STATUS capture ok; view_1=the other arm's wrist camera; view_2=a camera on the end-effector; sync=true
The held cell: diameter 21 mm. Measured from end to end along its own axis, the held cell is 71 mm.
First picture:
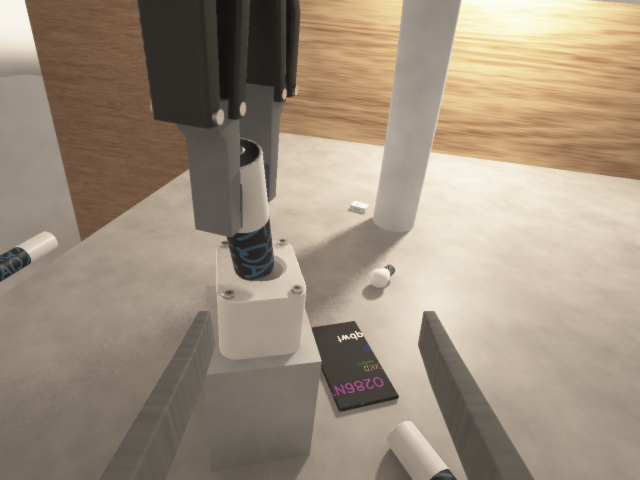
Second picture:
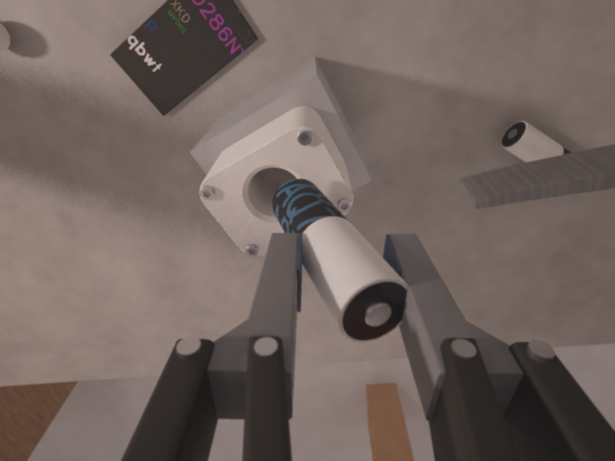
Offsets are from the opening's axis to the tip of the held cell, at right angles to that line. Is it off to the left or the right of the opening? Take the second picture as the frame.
right

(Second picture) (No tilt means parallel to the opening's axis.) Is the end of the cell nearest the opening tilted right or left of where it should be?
left

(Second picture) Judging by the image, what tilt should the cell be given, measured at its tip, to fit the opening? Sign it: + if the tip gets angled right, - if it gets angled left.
18°

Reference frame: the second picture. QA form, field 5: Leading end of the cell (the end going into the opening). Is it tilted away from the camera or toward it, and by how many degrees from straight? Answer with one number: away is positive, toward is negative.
4°

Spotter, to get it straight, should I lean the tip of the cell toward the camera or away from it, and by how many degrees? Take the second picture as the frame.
Toward the camera, 4°

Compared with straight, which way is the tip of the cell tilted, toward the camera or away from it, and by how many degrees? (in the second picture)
Away from the camera, 4°
